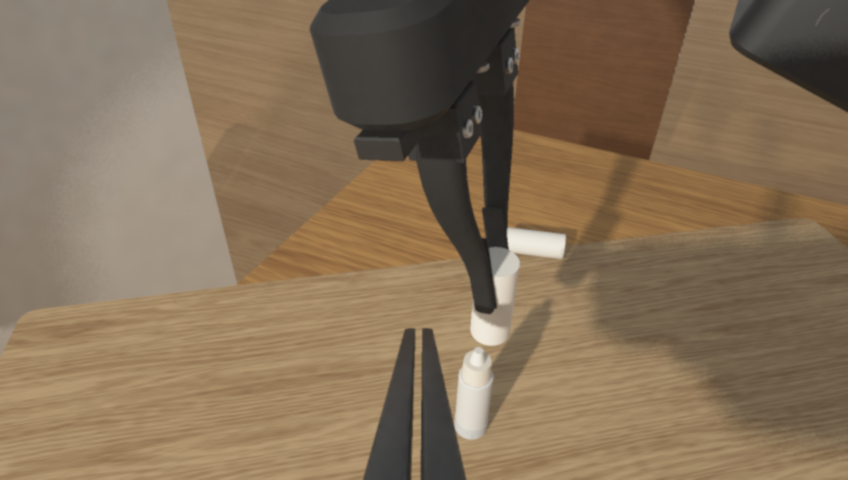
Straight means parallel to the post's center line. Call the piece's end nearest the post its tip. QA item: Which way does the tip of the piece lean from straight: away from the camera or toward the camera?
The tip leans 3° away from the camera.
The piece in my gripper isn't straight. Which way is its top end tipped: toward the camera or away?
Toward the camera.
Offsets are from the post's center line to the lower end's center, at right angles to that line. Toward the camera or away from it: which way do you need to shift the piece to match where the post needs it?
Toward
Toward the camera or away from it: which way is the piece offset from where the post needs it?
Away
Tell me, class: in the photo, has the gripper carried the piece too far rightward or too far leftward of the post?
It has carried it too far rightward.
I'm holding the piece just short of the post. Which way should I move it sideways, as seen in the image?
Left.
